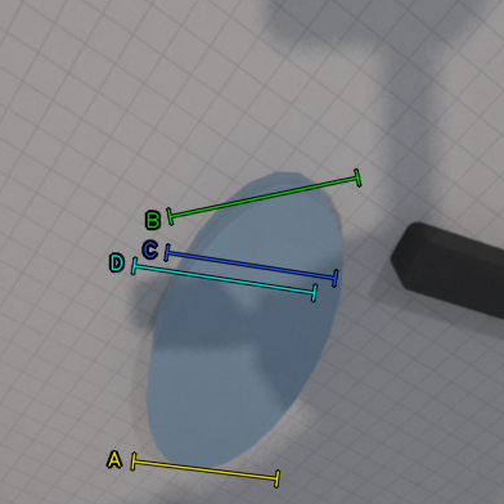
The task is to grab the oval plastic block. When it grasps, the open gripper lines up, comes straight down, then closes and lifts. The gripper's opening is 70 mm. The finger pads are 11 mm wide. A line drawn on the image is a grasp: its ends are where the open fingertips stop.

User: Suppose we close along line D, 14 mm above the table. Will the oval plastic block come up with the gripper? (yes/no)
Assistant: no
